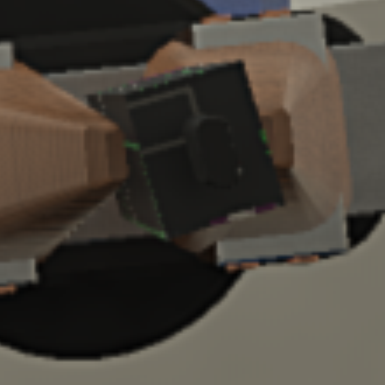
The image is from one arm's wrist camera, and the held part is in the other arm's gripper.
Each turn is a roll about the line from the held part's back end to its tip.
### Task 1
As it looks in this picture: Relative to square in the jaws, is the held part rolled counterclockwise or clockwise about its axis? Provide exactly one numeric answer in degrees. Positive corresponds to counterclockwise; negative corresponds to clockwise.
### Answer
11

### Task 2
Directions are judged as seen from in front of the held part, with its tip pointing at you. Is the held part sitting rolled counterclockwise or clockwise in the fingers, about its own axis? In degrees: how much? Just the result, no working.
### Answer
11 degrees counterclockwise

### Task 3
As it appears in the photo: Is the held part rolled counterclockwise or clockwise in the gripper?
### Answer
Counterclockwise

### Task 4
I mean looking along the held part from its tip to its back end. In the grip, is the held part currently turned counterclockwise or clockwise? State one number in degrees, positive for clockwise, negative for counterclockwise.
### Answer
-11

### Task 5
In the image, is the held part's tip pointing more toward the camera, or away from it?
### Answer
Toward
